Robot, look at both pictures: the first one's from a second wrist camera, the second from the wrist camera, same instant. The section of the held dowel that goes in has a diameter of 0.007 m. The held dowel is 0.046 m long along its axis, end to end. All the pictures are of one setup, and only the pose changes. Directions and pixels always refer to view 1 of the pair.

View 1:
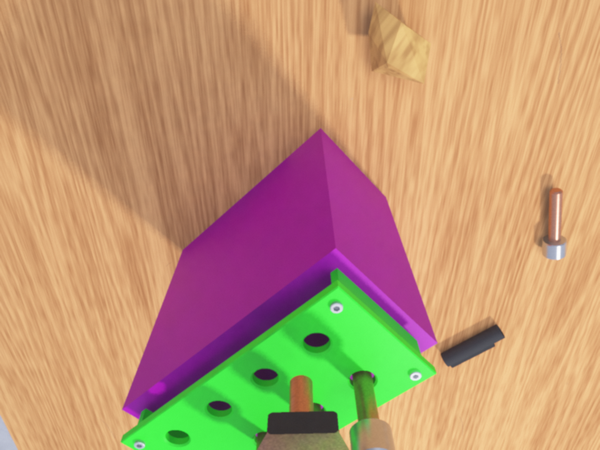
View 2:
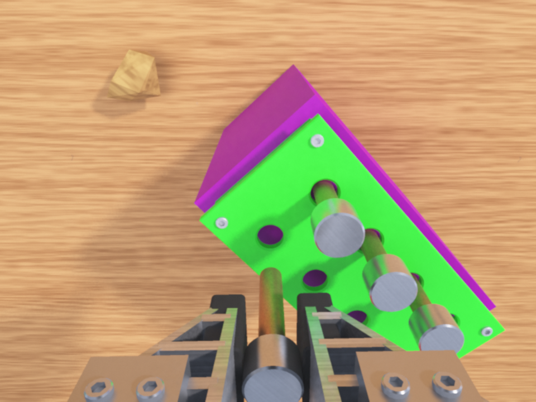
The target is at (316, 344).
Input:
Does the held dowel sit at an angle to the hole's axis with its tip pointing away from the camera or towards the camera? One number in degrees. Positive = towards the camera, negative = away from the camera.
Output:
0

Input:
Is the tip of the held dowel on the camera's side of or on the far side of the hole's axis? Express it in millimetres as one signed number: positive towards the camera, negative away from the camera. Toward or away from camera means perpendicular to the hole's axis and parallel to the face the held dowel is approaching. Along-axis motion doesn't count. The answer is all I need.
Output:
0

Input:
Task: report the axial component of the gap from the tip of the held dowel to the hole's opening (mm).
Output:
15

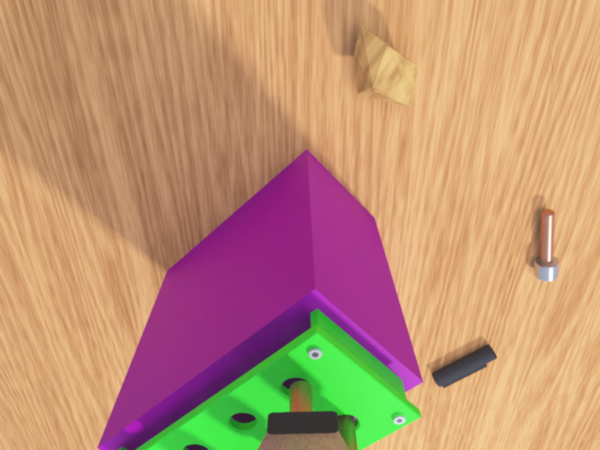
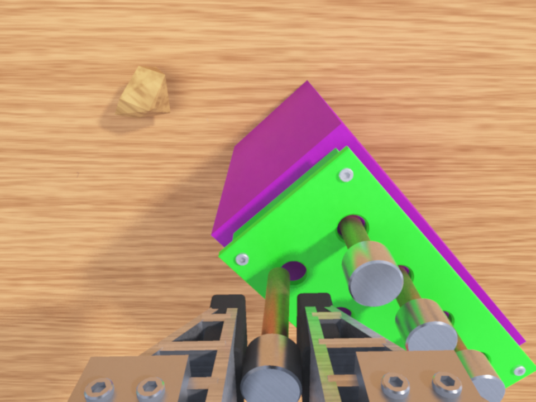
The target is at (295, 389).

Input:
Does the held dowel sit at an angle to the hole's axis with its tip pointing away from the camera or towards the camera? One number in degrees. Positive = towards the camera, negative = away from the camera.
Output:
-4

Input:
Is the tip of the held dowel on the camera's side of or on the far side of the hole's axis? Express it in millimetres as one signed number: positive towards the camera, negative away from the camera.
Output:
5

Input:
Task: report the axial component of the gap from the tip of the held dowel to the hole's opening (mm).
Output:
3

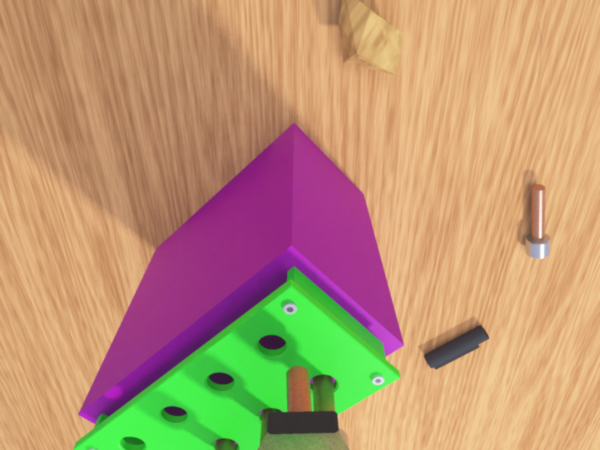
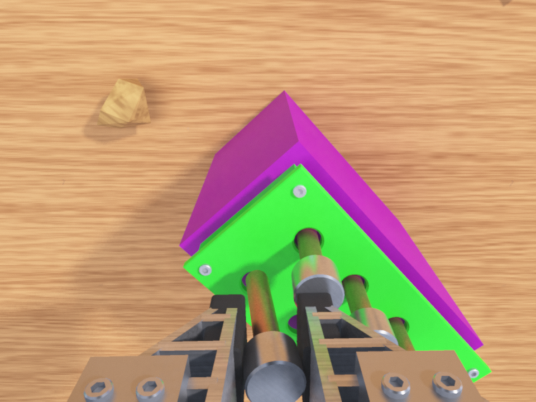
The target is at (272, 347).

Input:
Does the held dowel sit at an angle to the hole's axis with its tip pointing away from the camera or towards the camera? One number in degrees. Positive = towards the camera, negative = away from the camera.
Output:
6

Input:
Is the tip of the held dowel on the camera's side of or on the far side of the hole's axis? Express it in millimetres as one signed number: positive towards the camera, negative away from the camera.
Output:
-1

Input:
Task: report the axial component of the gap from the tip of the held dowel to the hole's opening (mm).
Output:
9

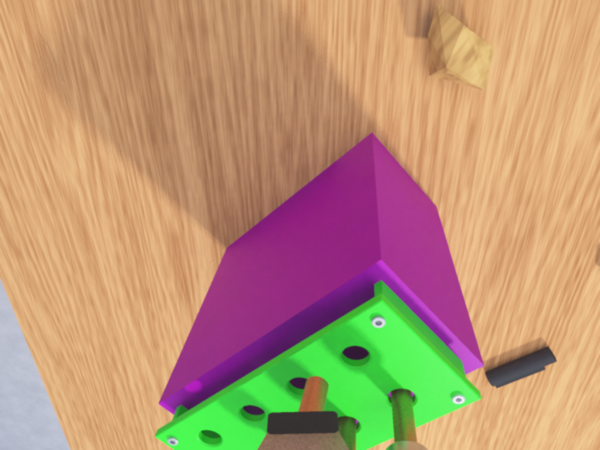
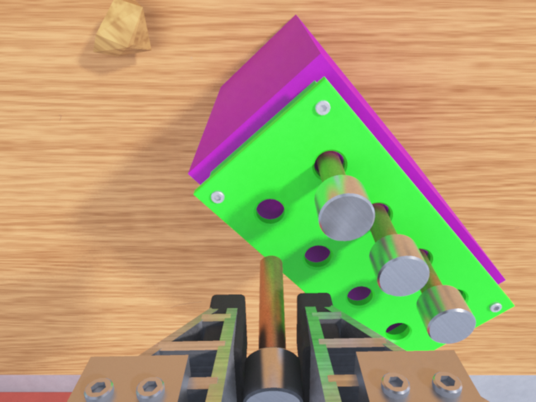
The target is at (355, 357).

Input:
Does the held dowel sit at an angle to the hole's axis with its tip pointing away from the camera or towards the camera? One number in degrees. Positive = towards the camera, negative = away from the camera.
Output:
0

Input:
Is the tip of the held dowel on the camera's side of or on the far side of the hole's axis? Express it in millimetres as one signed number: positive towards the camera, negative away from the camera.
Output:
0

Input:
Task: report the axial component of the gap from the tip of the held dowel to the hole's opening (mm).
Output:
11

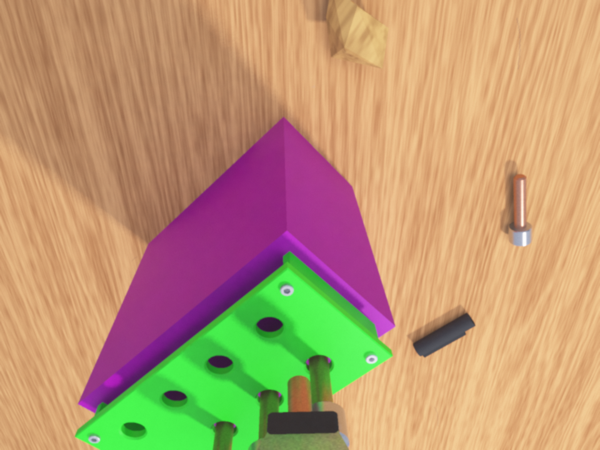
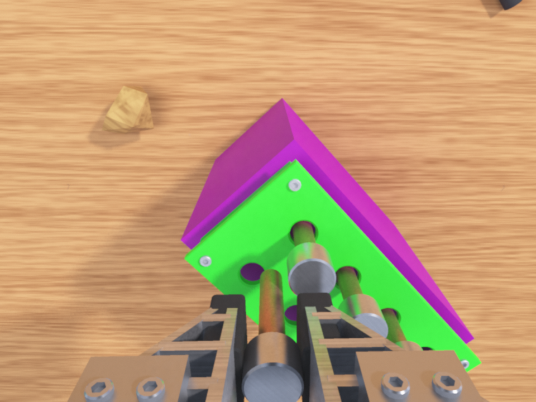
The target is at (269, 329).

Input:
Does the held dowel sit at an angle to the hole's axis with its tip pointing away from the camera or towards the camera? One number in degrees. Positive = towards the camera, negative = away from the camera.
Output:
0

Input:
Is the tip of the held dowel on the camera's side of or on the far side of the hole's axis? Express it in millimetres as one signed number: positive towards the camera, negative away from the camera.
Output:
-6

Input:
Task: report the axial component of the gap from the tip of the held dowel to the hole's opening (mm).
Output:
16
